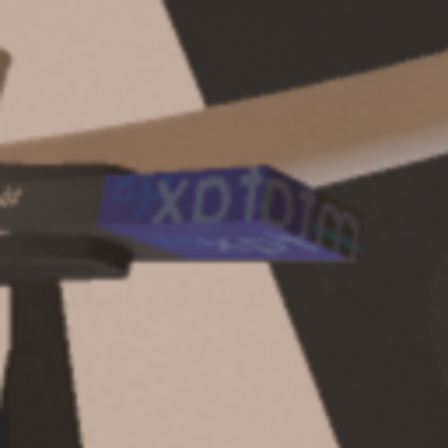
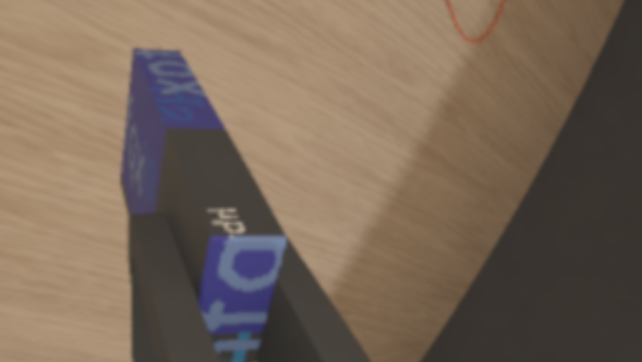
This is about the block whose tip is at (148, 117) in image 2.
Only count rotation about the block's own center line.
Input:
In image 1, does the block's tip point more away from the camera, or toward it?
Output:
toward
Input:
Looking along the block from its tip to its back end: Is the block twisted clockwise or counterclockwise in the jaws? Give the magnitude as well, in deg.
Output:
counterclockwise, 5°
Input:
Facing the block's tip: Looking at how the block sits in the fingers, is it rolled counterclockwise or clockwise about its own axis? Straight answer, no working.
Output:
counterclockwise
